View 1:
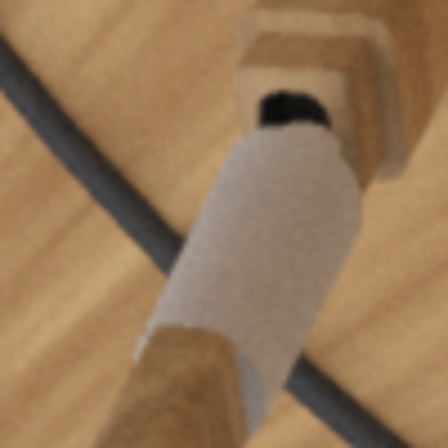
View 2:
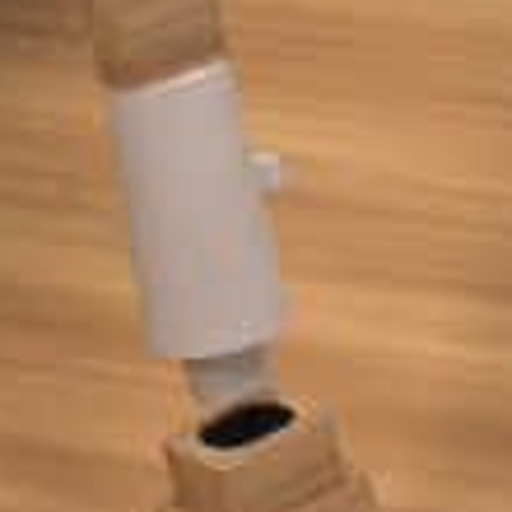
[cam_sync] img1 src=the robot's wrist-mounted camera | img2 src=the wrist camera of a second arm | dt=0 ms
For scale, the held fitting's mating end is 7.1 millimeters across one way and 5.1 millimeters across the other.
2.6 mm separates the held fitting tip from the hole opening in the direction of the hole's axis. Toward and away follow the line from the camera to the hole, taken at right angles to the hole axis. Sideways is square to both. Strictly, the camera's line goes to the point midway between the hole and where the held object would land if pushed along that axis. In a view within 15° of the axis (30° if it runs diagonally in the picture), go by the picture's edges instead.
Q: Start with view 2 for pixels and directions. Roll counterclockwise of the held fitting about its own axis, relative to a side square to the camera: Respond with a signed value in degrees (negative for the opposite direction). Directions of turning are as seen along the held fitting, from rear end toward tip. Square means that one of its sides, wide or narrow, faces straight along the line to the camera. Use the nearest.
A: 25
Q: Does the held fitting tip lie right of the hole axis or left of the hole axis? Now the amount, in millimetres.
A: Left, 0.6 mm
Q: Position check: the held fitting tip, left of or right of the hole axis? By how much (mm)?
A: Left, 0.6 mm
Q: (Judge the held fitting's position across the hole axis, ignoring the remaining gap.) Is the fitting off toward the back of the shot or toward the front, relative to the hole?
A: Toward the back
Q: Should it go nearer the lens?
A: Yes
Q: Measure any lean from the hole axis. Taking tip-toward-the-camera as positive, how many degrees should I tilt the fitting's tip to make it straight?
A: -3 degrees
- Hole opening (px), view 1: [296, 136]
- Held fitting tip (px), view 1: [311, 159]
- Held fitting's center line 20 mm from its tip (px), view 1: [237, 309]
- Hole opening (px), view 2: [246, 425]
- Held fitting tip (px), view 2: [231, 389]
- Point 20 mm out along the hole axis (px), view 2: [198, 211]
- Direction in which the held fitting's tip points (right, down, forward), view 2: [0.18, 0.88, 0.43]
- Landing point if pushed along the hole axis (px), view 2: [237, 416]
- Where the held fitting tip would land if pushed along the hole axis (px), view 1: [321, 143]
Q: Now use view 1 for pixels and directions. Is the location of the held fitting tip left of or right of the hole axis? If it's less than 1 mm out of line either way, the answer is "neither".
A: Right
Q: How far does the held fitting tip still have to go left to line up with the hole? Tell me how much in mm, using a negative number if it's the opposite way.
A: 2.0
